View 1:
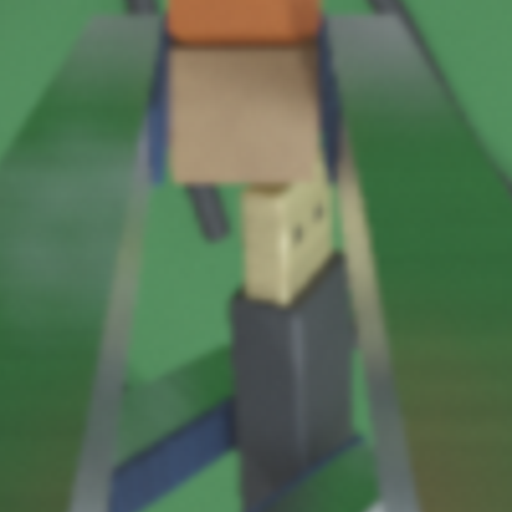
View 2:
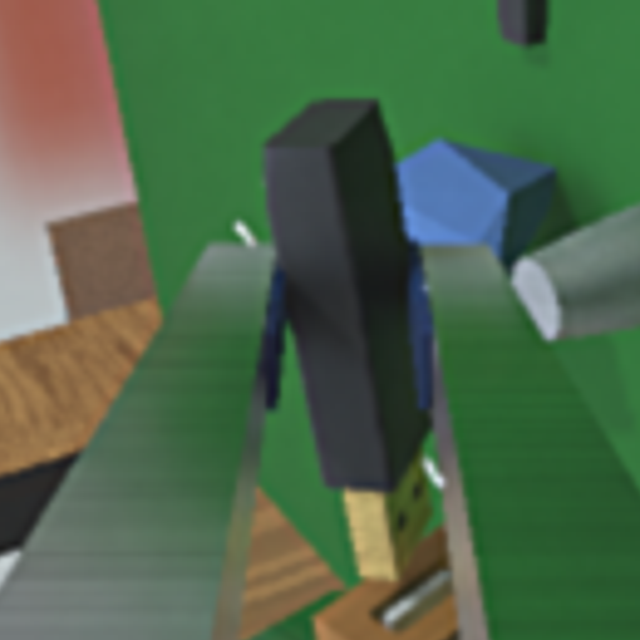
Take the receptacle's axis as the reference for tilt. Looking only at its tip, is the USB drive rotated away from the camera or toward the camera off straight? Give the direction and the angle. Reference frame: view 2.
Toward the camera, 2°
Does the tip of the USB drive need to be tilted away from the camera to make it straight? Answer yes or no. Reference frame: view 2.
yes
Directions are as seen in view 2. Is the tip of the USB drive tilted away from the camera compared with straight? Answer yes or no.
no
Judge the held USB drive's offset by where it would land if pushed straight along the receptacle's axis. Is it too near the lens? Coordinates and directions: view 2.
No
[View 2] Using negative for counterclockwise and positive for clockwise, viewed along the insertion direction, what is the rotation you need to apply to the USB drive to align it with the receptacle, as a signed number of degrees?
+26°
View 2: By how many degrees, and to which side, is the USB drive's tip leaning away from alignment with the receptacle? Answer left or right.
2 degrees, right
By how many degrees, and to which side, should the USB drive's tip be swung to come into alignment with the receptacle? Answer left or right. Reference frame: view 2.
2 degrees, left
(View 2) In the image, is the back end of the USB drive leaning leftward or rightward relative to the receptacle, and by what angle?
Leftward, 2°
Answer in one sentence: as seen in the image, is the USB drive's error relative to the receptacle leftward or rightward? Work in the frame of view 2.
Its error is leftward.
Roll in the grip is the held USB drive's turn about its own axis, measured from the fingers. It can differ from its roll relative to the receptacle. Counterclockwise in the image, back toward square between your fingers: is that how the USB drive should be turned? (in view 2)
Yes
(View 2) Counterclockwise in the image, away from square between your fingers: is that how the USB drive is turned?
No
